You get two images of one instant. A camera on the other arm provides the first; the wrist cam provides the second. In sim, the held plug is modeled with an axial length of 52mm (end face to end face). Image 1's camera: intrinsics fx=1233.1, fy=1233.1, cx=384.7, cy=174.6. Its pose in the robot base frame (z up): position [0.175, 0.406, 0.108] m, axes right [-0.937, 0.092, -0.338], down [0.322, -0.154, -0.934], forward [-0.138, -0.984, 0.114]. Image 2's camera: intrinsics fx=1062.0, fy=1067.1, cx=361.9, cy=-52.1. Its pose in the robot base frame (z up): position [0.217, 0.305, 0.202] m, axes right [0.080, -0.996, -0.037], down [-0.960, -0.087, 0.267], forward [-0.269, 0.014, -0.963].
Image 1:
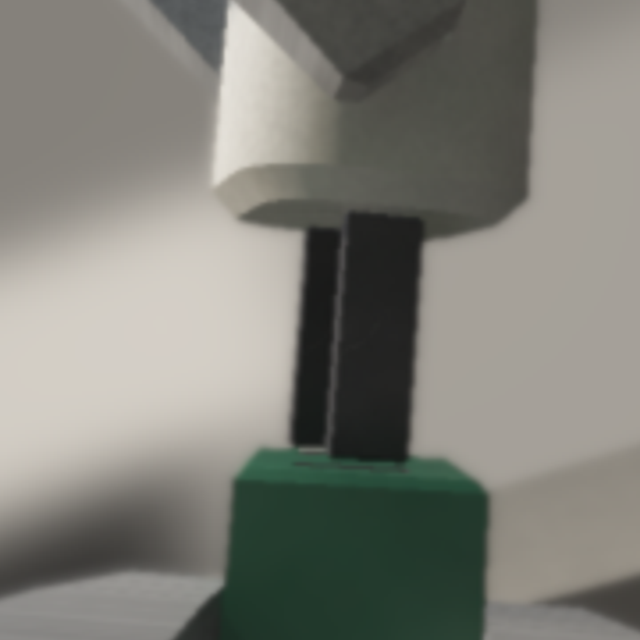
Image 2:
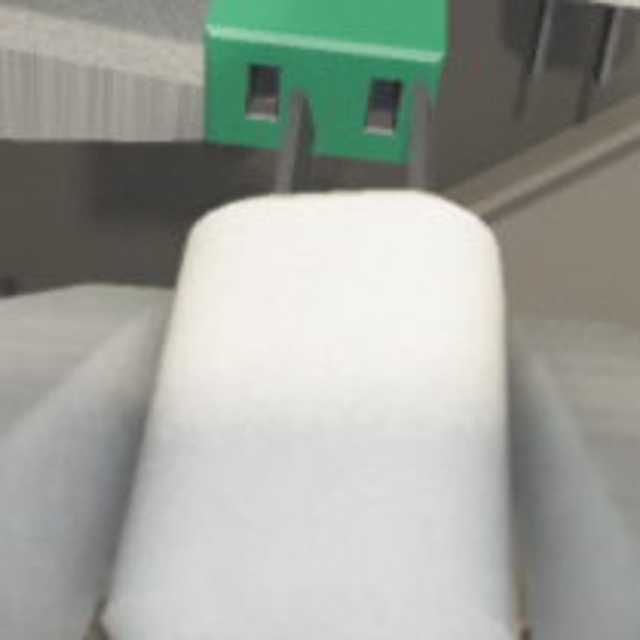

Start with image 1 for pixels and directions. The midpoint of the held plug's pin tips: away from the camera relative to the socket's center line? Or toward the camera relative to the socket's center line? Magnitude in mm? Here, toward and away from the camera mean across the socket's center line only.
Away, 4 mm
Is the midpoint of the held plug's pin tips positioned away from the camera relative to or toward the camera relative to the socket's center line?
Away
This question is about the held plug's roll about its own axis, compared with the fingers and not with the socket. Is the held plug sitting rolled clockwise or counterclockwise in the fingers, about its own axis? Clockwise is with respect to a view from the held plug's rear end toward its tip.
Counterclockwise
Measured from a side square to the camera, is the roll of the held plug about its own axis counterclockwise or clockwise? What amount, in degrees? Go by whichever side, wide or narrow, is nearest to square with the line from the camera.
Counterclockwise, 16°
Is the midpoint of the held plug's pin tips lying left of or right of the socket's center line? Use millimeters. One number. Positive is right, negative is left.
0
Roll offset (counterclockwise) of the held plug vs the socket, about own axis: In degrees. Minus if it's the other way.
15
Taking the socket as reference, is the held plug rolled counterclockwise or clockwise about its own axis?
Counterclockwise
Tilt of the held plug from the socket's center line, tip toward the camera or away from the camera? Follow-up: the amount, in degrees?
0°
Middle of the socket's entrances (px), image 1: (348, 460)
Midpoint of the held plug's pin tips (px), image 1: (344, 454)
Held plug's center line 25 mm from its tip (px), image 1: (366, 148)
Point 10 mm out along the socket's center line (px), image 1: (357, 329)
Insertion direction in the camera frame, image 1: [-0.06, 0.99, -0.16]
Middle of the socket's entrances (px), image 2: (322, 100)
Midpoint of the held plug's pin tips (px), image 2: (362, 104)
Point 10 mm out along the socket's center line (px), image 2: (313, 176)
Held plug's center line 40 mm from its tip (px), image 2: (328, 501)
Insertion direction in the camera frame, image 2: [0.07, -0.63, 0.78]
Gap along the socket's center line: 0 mm
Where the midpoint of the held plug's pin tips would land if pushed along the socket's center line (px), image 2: (363, 102)
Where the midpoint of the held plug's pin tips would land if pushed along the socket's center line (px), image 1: (344, 456)
